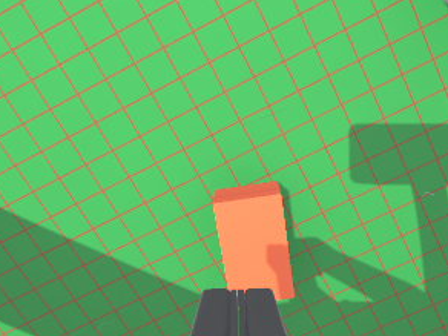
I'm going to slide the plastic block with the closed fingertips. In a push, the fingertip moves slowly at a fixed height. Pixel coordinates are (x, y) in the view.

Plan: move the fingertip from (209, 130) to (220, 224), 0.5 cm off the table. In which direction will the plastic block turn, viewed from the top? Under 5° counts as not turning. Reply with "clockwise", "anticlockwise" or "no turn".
anticlockwise
